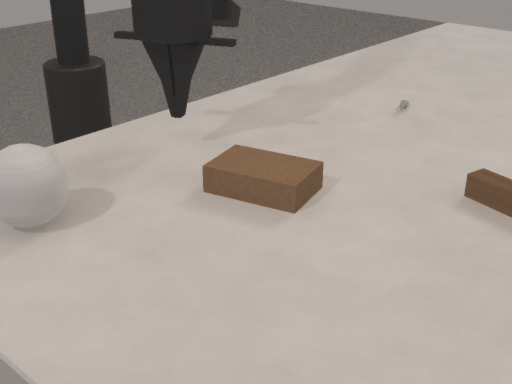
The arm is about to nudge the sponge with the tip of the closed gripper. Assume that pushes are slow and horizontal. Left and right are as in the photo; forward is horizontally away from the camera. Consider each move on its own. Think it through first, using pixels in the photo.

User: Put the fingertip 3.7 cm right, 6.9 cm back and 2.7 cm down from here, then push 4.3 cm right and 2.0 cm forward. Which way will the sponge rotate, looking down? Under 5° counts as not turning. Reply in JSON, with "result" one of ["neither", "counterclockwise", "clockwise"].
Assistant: Center of mass: [263, 176]
Path: [210, 165] to [254, 157]
Looking along the push, its line passes 5.0 cm left of the center of mass.
Pushing on the left turns it clockwise.
Answer: {"result": "clockwise"}

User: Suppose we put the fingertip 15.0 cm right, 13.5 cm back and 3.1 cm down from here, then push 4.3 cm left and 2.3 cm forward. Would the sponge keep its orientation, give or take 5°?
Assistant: Center of mass: [263, 176]
Path: [335, 199] to [285, 188]
The line of the push goes through the center of mass.
That leaves almost no lever to turn it.
Answer: Yes.

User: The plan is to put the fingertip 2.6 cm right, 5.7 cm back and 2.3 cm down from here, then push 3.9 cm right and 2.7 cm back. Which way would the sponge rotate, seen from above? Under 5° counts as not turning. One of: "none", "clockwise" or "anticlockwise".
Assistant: Center of mass: [263, 176]
Path: [199, 157] to [238, 168]
The line of the push goes through the center of mass.
That leaves almost no lever to turn it.
Answer: none
